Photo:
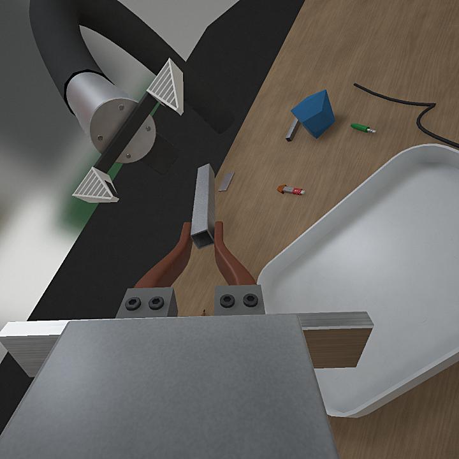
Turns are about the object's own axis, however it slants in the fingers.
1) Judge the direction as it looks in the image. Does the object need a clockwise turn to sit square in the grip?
yes
